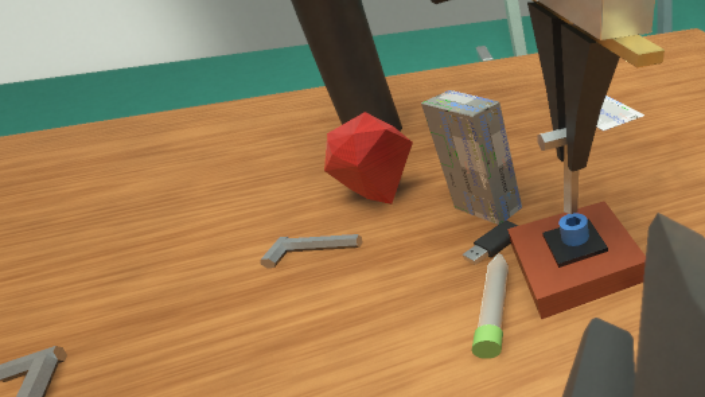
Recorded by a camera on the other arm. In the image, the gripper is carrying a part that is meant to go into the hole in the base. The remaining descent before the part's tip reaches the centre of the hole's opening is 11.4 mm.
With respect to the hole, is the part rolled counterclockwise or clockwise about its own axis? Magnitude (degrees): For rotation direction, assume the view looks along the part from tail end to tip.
Can't tell exactly from this view: probably between 12 degrees clockwise and 22 degrees counterclockwise. I'd look again from closer, or from another side.
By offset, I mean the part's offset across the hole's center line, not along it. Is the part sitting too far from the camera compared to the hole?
No
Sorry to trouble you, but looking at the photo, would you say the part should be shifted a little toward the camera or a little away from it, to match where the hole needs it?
away
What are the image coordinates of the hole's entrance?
[573, 221]
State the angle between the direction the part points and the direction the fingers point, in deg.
0 degrees
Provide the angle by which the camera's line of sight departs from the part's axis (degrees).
51 degrees
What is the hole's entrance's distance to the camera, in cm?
30.2 cm
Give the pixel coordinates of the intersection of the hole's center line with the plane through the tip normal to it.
[571, 207]
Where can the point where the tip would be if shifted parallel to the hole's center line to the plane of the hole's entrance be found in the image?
[572, 224]
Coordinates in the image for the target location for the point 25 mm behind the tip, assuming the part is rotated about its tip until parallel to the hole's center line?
[565, 175]
